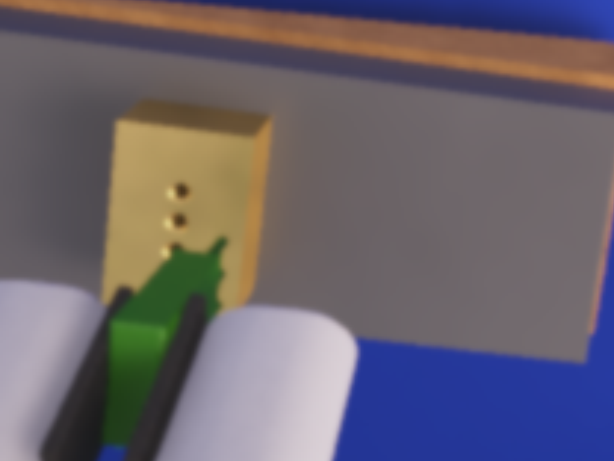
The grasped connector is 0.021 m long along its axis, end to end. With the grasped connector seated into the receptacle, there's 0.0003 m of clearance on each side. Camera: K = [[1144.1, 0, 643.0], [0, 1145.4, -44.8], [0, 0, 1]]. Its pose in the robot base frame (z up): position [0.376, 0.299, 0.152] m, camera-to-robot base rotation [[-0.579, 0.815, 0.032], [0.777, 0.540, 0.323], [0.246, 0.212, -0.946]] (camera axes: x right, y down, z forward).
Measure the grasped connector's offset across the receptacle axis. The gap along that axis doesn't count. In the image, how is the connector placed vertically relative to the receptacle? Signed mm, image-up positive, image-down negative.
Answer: -1 mm
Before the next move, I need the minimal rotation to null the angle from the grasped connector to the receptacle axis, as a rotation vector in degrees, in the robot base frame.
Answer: [-2, -1, 0]
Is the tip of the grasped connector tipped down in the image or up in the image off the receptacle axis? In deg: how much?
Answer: Down, 1 degree
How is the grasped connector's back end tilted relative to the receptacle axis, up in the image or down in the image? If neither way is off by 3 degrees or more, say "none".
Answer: none
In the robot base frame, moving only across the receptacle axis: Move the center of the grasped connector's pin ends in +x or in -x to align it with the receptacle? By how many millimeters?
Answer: +x, 3 mm
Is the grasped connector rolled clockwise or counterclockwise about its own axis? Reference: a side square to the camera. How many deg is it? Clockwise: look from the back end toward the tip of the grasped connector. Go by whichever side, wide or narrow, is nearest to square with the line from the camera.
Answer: Counterclockwise, 29 degrees
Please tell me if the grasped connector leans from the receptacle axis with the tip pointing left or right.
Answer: Right
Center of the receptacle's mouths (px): (177, 222)
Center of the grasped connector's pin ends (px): (218, 273)
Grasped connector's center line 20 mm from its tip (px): (138, 380)
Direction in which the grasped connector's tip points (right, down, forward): [-0.02, -0.18, 0.98]
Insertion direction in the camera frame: [-0.06, -0.19, 0.98]
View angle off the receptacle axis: 29 degrees
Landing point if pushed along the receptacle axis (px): (246, 231)
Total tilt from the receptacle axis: 2 degrees
